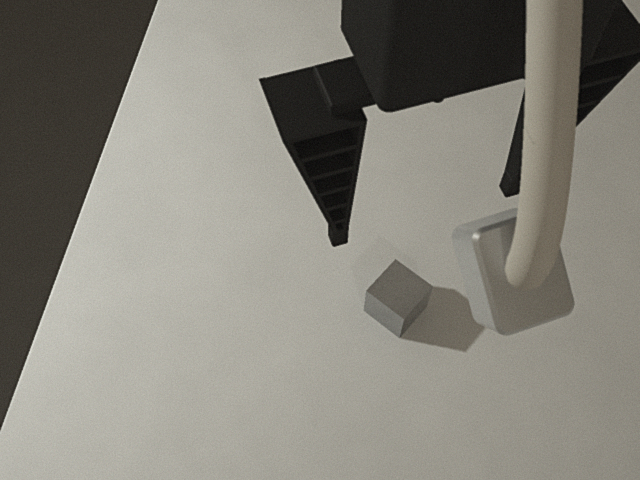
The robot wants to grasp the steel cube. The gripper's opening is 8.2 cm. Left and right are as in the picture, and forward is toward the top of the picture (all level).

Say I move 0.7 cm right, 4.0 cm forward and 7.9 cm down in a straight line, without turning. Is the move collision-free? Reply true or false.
true
